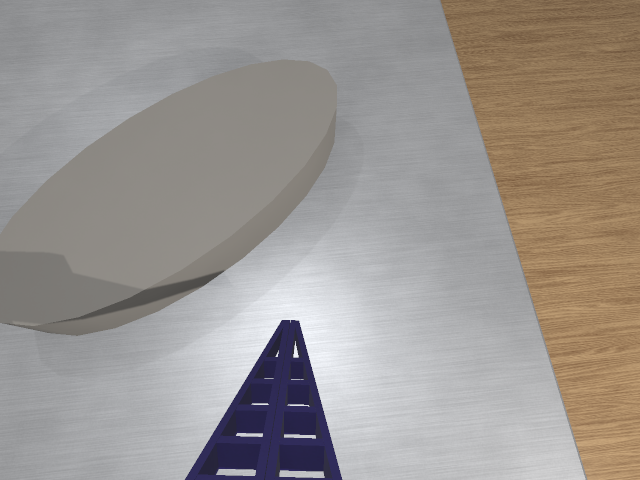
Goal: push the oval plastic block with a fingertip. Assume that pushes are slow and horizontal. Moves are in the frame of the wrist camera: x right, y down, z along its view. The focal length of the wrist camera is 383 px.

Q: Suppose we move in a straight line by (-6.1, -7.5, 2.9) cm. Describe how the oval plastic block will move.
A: It slides along with almost no turn.

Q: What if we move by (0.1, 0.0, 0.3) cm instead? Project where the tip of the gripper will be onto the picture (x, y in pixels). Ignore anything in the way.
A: (293, 325)

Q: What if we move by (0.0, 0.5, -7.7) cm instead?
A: (265, 421)
